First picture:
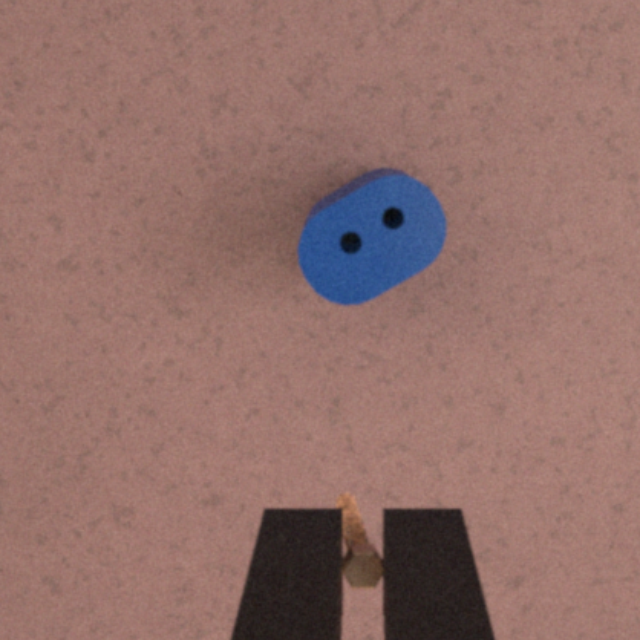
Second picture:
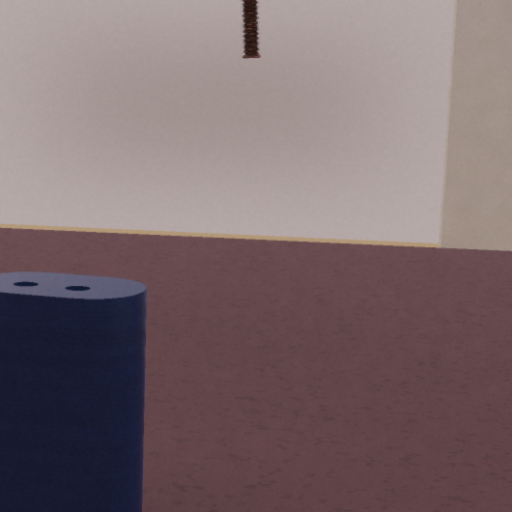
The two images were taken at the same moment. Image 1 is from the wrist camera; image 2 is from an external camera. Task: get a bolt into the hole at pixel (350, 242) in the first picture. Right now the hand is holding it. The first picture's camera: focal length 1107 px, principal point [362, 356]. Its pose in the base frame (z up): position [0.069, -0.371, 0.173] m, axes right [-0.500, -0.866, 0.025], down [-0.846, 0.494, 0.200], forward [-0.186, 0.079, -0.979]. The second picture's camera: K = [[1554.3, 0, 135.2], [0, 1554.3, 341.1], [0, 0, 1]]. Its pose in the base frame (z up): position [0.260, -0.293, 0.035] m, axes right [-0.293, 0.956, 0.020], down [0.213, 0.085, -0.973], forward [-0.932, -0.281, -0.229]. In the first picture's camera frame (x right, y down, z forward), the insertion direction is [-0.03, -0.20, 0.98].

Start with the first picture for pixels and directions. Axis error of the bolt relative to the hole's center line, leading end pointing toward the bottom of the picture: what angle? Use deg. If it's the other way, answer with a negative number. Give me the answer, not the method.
1
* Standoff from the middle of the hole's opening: 32.1 mm
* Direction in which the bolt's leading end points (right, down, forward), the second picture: [0.04, 0.98, 0.18]
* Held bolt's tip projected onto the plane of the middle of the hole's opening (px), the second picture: [244, 264]

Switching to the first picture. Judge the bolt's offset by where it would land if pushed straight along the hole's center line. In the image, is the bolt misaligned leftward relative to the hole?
Yes

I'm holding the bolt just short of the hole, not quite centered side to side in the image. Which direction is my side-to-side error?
Leftward.
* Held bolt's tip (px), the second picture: [251, 58]
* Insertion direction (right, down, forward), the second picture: [-0.02, 0.97, 0.23]
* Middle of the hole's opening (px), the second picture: [77, 288]

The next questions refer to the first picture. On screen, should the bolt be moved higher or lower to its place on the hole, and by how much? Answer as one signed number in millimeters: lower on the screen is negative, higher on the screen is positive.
+33.7 mm

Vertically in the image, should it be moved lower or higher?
Higher

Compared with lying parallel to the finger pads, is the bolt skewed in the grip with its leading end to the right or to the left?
Left
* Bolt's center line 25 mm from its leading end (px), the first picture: [363, 568]
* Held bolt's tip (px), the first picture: [345, 502]
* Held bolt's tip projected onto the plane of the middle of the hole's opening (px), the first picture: [343, 440]
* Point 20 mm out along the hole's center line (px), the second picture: [79, 149]
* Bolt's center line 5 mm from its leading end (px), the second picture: [250, 24]
